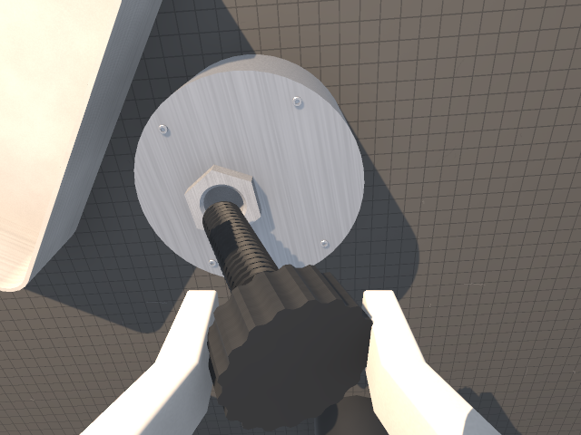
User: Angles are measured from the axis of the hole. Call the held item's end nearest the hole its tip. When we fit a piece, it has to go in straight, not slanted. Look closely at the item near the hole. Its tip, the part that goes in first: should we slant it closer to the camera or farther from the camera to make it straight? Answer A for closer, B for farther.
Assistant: A
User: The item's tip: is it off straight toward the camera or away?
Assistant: Away, by 9°.
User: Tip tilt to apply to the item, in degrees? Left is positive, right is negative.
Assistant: -20°
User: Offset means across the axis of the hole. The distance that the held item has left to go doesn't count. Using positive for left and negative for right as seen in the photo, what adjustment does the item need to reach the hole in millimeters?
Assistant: +1.3 mm
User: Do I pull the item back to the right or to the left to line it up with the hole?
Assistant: left
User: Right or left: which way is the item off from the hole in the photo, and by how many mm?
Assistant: Right, 1.3 mm
